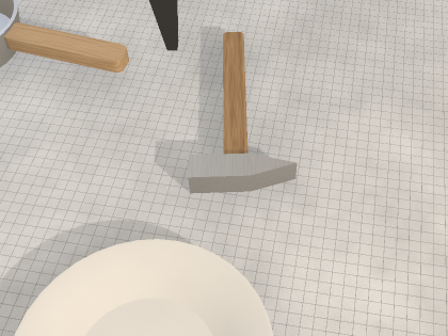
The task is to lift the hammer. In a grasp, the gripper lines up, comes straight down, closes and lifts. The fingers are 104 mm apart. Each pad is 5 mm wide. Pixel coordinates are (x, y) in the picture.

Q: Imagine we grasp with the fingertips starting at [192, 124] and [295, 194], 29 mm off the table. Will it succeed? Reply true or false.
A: false
